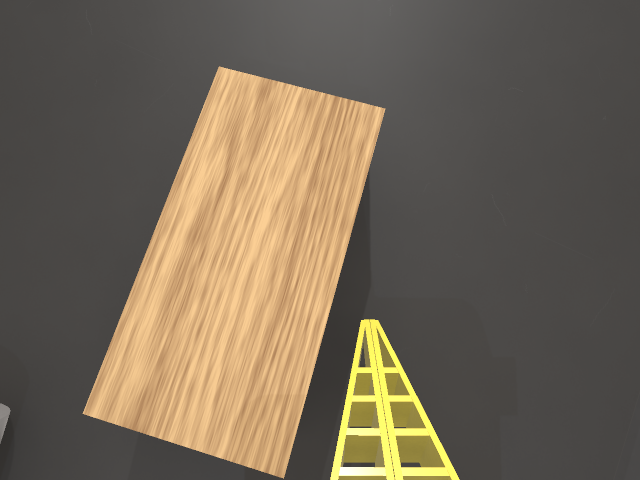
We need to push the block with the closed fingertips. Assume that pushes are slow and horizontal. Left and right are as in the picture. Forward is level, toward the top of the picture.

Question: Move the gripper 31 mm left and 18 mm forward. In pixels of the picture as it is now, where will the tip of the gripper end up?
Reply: (290, 281)

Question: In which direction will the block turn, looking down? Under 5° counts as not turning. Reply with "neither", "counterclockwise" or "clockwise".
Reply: neither
